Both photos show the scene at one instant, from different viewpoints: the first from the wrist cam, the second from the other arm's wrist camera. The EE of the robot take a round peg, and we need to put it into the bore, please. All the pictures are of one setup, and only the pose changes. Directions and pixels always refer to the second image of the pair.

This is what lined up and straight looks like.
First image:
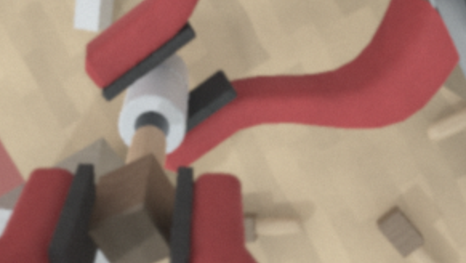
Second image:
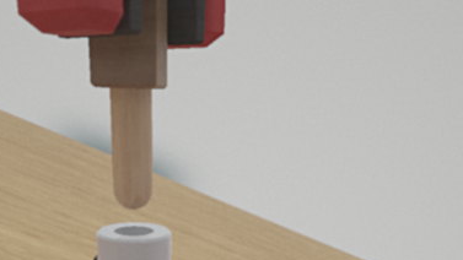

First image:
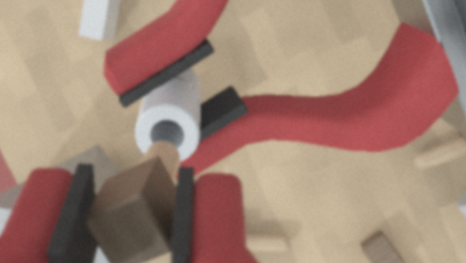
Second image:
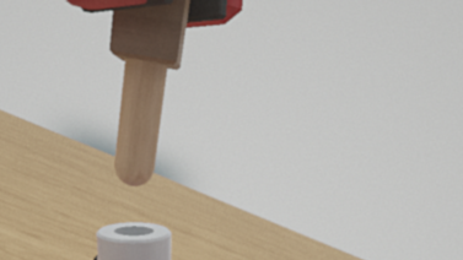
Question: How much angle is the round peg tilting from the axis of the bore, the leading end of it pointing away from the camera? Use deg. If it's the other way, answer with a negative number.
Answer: -1
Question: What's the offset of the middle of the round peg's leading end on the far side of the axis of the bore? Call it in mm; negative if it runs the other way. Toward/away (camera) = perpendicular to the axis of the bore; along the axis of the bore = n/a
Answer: 0.0
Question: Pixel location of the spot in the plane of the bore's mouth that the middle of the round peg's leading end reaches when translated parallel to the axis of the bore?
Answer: (133, 230)
